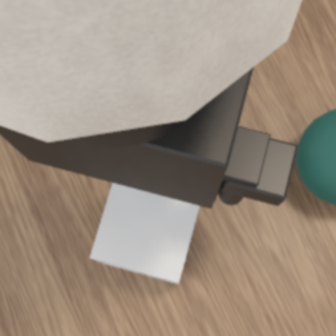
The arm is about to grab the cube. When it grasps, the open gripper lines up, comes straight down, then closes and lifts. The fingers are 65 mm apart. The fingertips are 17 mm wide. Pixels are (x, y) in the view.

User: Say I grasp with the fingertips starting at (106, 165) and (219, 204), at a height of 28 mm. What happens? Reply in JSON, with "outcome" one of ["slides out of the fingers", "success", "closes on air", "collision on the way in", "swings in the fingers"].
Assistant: {"outcome": "success"}
